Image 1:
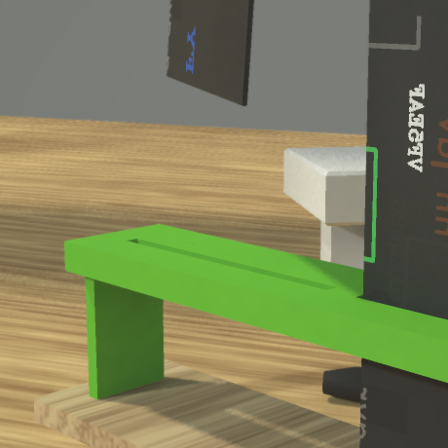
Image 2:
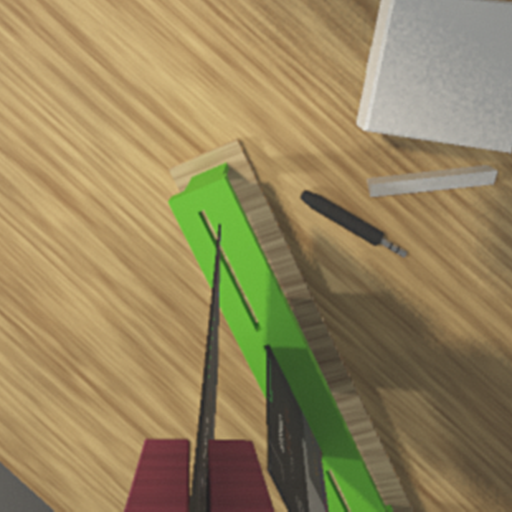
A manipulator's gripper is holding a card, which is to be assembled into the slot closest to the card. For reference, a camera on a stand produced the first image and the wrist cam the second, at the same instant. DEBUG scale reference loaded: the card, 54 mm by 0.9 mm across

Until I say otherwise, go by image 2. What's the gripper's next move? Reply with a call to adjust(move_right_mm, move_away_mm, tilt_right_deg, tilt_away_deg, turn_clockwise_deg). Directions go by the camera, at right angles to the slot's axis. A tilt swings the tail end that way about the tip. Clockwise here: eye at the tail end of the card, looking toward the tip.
adjust(2.6, 7.7, -4, -1, -26)
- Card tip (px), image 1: x=202, y=89
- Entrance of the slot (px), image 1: x=222, y=261
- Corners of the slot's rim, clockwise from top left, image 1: x=126, y=240, x=136, y=238, x=336, y=287, x=326, y=290
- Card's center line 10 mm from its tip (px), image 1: x=205, y=37
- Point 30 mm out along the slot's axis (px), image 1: x=221, y=105
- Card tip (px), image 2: x=218, y=300
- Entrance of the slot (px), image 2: x=230, y=271
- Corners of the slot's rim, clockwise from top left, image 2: x=197, y=212, x=203, y=209, x=262, y=330, x=256, y=332
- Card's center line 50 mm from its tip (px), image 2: x=207, y=446
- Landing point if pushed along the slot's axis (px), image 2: x=226, y=253
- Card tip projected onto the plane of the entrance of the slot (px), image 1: x=203, y=253

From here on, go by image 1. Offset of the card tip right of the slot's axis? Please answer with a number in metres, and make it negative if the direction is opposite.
-0.0037

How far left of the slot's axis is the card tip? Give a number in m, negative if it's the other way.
0.0037
